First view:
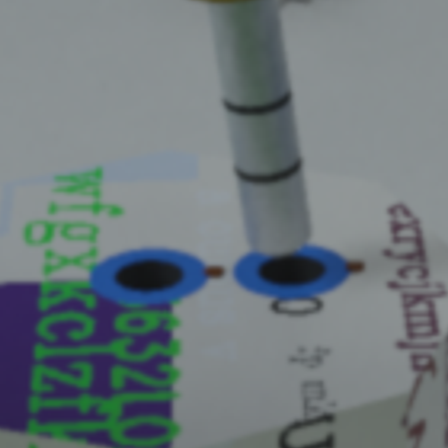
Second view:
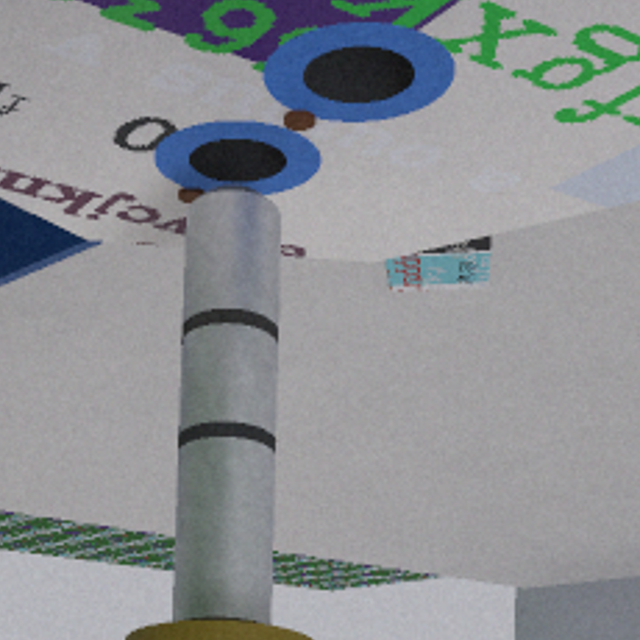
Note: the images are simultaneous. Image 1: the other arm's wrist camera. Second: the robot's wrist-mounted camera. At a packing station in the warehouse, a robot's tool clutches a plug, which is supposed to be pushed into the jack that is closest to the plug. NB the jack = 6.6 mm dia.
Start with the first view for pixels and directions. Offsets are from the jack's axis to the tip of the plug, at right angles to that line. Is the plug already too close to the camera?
Yes
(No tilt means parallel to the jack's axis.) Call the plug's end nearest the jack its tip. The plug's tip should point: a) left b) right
a
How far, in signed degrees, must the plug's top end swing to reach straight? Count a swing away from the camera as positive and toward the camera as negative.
+6°
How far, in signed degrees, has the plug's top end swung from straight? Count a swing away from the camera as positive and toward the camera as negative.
-6°
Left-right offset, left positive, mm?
1 mm
